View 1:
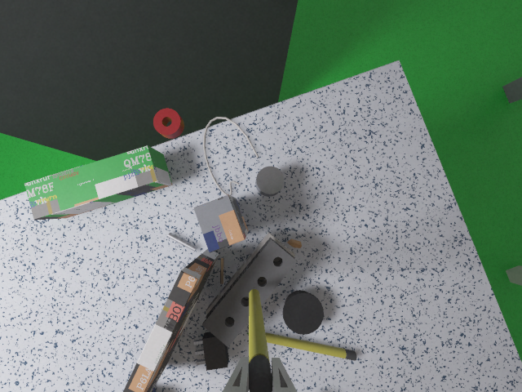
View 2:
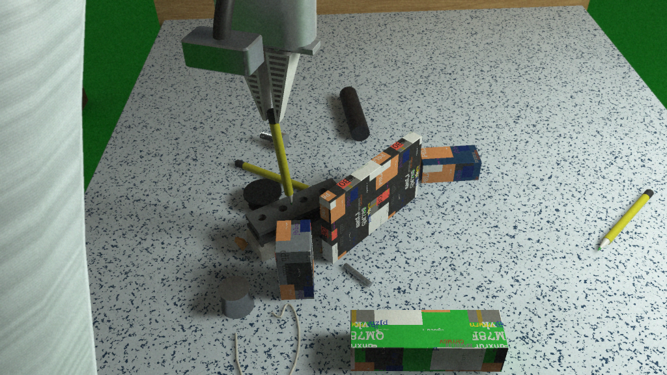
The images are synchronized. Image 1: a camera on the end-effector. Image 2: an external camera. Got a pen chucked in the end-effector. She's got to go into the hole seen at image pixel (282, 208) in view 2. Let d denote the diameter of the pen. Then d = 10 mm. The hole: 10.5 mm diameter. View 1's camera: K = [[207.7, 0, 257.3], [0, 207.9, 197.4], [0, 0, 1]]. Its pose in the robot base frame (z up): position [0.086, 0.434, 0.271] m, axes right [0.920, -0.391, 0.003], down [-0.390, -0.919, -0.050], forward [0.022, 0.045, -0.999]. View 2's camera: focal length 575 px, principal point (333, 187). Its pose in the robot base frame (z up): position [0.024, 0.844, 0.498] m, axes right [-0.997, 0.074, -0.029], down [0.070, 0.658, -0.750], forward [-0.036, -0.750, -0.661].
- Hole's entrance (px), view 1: (262, 281)
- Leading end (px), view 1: (253, 288)
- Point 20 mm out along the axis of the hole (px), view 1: (262, 288)
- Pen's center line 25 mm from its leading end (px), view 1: (254, 296)
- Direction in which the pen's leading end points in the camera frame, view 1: [-0.04, 0.14, 0.99]
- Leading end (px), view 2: (291, 204)
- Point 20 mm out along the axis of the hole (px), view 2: (281, 195)
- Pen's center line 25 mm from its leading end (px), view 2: (288, 189)
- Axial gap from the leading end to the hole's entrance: 3 mm
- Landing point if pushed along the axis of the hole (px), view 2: (291, 206)
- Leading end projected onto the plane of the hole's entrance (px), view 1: (253, 287)
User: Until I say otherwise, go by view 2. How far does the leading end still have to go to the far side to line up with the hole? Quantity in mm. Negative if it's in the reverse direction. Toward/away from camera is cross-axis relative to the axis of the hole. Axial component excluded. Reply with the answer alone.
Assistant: -1
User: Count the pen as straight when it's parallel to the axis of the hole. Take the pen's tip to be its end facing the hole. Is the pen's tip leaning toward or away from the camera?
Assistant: It's leaning away from the camera.
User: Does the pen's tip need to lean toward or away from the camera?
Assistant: It needs to lean toward the camera.
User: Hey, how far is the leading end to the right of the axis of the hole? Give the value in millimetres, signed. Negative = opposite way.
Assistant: 10
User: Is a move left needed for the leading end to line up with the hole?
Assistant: Yes
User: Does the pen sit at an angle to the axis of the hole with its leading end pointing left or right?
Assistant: Right
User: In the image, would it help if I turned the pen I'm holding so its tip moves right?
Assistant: No
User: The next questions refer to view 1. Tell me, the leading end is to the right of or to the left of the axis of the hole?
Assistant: Left
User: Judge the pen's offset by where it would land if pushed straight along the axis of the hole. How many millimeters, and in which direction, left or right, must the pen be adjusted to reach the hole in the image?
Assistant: 9 mm, right
